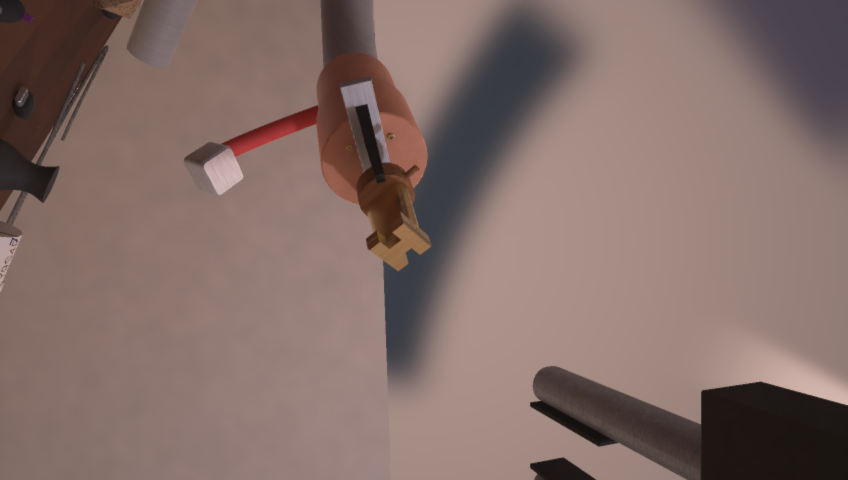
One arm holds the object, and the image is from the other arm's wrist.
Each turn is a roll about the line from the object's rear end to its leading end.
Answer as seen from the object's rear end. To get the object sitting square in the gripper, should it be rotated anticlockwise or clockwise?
anticlockwise
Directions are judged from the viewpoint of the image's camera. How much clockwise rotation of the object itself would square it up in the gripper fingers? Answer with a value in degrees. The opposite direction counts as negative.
30
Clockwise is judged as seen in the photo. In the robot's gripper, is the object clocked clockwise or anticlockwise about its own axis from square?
anticlockwise
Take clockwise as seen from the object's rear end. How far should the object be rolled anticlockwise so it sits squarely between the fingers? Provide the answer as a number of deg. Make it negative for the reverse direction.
30
